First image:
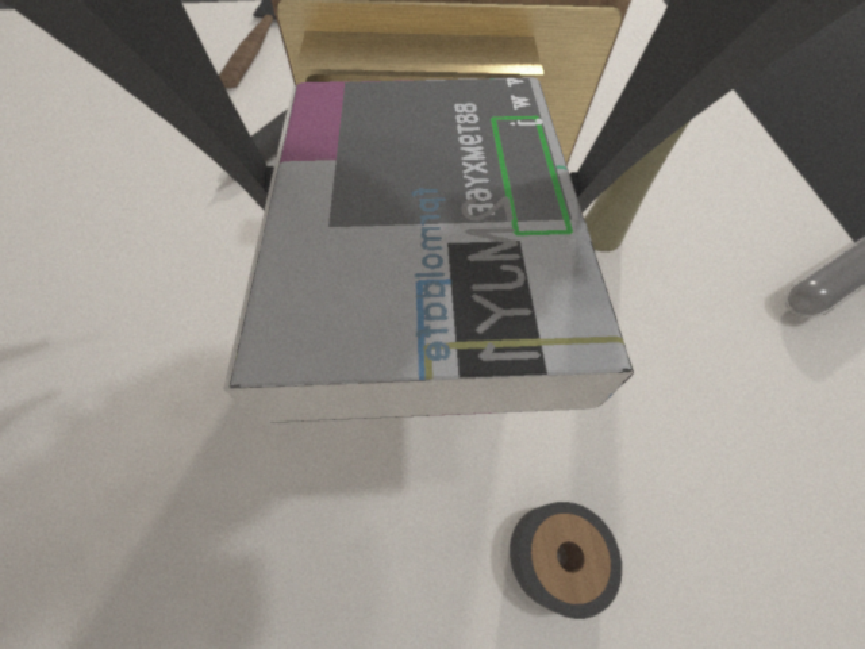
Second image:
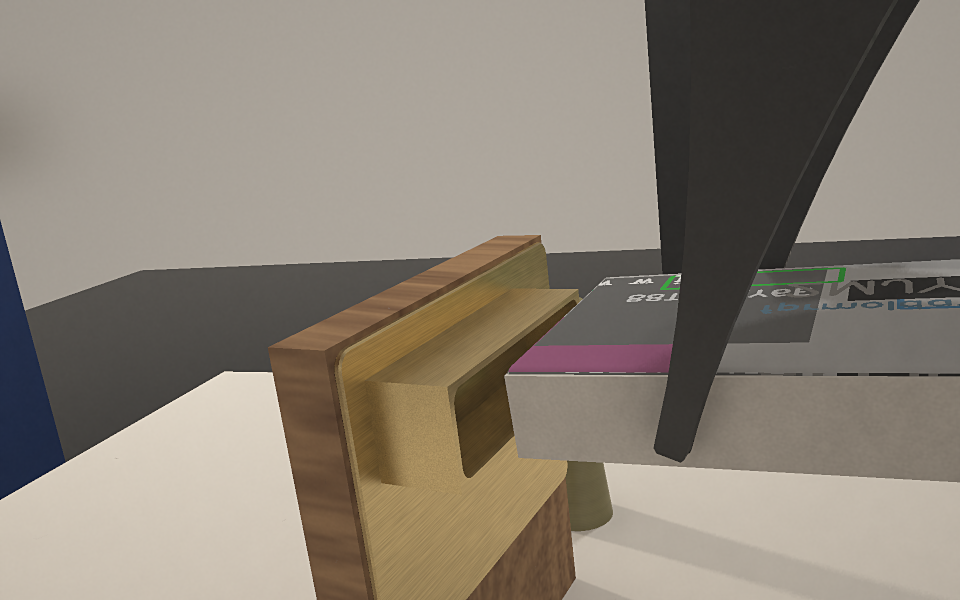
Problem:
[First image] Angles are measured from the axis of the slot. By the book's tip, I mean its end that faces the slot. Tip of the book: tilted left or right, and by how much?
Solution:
Left by 1.9°
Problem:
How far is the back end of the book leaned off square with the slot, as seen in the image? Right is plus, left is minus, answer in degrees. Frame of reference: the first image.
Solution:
1.9°
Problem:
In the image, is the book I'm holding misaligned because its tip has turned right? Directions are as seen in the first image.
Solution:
No
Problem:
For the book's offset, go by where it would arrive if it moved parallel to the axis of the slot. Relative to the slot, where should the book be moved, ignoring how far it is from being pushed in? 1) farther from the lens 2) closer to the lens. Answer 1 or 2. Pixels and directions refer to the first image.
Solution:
1
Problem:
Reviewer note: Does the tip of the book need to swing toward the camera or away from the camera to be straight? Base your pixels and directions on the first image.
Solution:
The tip needs to swing 2.6° toward the camera.
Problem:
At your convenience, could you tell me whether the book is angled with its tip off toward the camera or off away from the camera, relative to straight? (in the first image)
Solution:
Away
